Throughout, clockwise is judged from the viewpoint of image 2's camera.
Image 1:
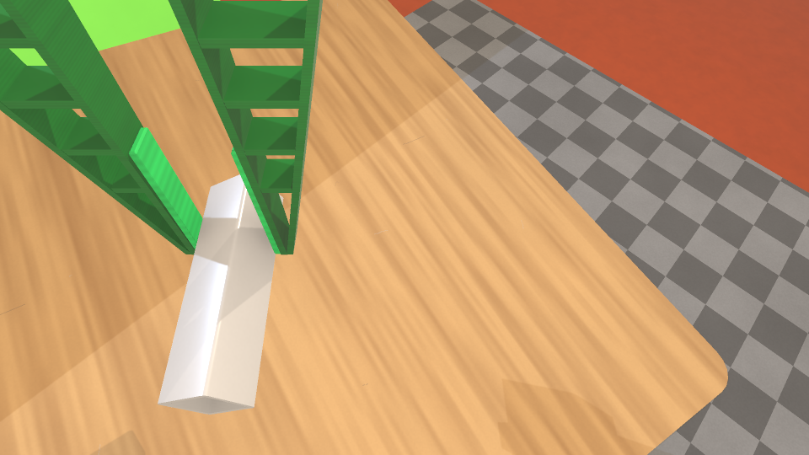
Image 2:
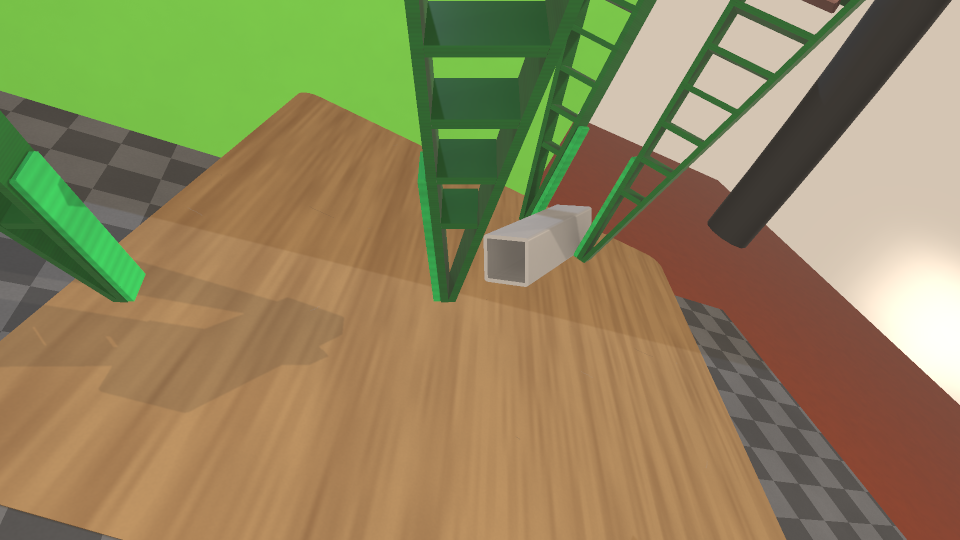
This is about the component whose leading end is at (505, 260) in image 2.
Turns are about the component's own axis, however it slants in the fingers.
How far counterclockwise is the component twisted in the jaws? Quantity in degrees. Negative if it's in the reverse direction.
28
